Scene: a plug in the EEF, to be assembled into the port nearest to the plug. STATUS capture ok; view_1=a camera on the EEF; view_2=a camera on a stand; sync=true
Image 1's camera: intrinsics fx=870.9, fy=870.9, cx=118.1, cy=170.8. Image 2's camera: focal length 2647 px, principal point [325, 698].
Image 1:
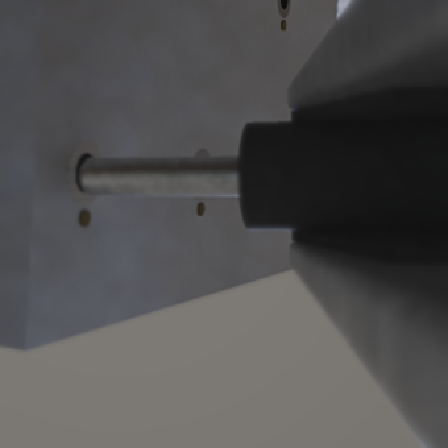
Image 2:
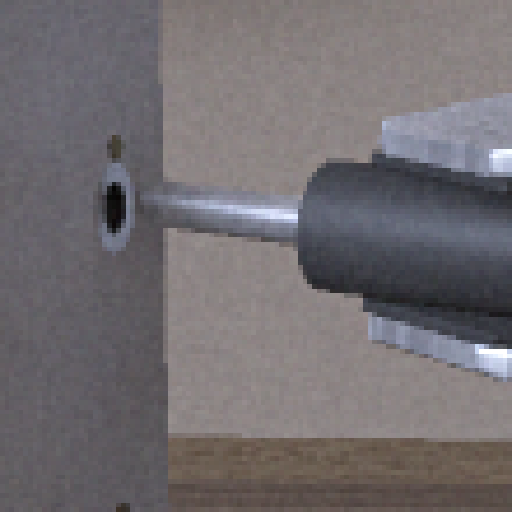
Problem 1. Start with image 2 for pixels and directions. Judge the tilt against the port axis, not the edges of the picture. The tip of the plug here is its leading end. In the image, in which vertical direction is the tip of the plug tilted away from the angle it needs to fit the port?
Up
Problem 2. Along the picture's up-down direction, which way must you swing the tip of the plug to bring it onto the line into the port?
Downward
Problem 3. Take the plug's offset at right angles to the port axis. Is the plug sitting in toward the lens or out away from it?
out
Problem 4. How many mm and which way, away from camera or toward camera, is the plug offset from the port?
2.8 mm away from the camera.
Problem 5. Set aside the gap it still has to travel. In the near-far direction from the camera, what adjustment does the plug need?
Move it nearer the camera.
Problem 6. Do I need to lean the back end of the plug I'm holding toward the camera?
No.
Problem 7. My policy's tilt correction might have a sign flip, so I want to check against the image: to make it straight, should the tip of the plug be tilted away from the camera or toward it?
The tip should be tilted toward the camera.
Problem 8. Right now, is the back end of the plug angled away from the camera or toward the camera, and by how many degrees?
Toward the camera, 8 degrees
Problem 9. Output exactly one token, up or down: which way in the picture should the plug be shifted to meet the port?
down
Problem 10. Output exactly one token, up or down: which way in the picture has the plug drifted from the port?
up
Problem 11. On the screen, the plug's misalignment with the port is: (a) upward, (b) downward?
(a) upward
